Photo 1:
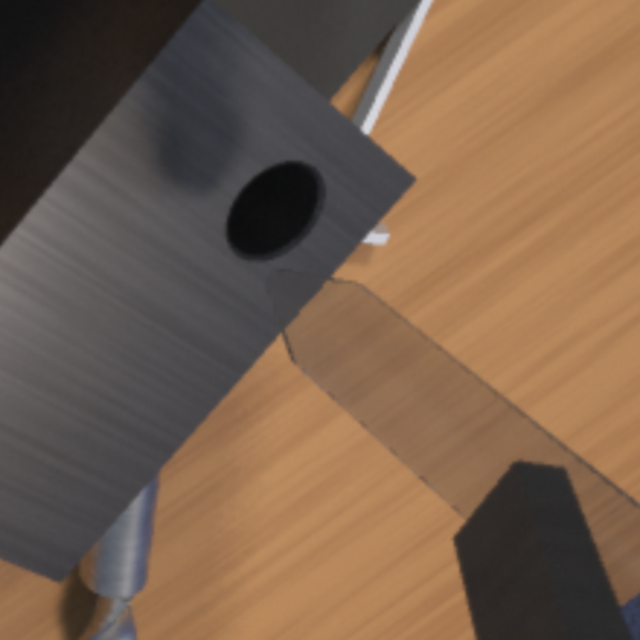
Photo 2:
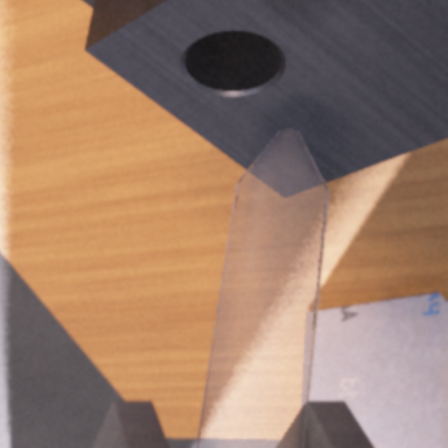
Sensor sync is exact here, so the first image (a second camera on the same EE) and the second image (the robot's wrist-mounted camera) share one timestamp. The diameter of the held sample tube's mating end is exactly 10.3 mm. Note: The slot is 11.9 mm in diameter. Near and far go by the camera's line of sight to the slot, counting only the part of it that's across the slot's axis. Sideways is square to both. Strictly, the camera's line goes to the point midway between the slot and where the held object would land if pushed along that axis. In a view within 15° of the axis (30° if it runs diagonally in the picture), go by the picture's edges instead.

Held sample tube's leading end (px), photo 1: (275, 279)
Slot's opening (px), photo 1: (275, 212)
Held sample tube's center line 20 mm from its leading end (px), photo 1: (403, 388)
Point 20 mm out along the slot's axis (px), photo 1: (388, 311)
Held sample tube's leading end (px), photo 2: (288, 134)
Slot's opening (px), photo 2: (231, 64)
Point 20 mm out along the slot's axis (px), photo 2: (219, 180)
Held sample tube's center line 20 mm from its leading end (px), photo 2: (272, 264)
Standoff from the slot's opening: 11 mm
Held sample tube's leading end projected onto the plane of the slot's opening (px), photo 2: (293, 71)
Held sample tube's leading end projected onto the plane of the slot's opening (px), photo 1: (218, 225)
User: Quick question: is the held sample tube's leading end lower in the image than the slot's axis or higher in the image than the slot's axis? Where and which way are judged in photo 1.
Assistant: Lower
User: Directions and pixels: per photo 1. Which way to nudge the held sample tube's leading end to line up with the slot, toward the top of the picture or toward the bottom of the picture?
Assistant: Up
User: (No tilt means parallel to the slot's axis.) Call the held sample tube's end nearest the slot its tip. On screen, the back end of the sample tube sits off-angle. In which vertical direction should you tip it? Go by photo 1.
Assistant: Down
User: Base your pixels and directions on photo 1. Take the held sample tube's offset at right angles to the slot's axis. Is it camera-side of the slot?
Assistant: Yes.
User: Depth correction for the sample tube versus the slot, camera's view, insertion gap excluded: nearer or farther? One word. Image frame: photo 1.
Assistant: farther
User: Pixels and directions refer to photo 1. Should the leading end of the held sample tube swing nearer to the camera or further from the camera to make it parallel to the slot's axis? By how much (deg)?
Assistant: Further, 0.3°
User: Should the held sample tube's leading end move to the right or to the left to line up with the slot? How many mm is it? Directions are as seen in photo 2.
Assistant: Left, 7 mm
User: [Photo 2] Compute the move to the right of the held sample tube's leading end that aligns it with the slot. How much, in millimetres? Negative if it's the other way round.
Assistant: -7
